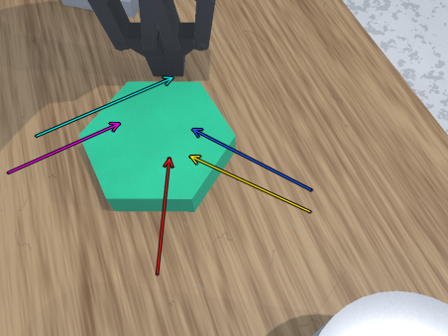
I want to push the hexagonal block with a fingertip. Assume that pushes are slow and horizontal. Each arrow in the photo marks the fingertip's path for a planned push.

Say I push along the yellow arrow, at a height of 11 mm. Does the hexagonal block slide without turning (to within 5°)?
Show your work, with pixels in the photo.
The push goes from (310, 211) to (191, 156).
In the photo, it goes mostly left.
The center of mass is at (159, 143). Projected to the push's height, it's at (158, 139).
The push's line passes through the center of mass.
Pushing left, through the center of mass, slides it with almost no turn.
Answer: Yes
